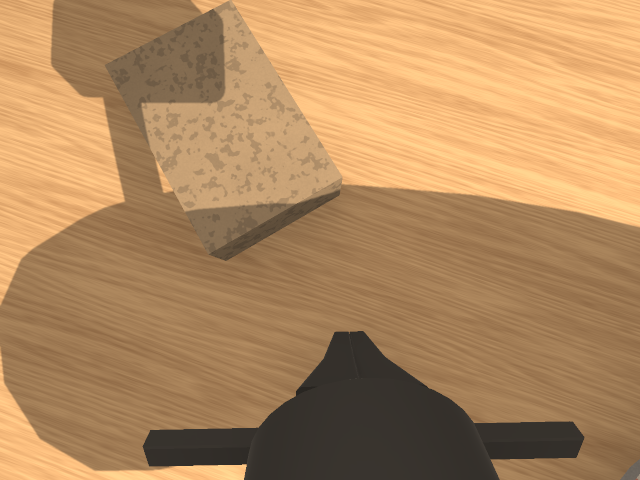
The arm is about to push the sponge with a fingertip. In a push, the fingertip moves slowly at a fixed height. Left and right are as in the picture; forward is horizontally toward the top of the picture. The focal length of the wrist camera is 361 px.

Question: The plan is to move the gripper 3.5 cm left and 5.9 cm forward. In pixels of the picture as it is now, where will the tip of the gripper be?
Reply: (264, 195)

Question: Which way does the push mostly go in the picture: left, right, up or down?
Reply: up

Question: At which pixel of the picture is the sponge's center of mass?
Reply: (228, 133)

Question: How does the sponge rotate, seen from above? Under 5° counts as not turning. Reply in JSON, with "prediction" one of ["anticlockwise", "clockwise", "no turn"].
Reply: {"prediction": "no turn"}

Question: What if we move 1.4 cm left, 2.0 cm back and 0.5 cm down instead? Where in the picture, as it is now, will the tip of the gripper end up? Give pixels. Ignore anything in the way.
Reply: (313, 389)
